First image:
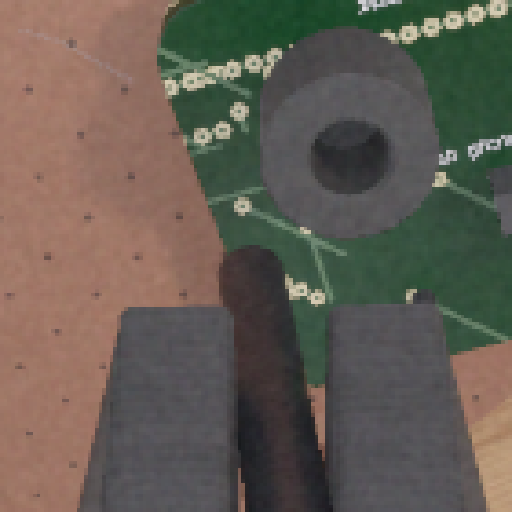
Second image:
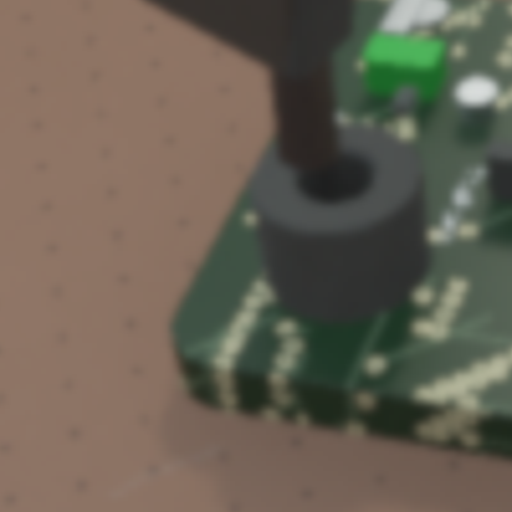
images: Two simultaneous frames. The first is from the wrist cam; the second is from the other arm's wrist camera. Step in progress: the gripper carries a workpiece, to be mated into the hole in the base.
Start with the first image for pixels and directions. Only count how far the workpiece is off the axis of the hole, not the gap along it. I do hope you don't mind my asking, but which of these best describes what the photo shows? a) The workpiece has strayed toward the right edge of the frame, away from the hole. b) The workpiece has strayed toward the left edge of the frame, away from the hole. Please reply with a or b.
b
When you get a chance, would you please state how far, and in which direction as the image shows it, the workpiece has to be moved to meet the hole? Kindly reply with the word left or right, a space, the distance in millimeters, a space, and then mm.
right 11.0 mm
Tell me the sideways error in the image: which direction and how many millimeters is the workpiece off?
Left, 11.0 mm
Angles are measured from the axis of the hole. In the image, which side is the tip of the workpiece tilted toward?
Left
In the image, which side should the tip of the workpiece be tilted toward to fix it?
Right
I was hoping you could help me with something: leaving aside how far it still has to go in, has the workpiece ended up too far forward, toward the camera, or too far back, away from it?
back
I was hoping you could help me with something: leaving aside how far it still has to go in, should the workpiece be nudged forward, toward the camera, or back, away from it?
forward
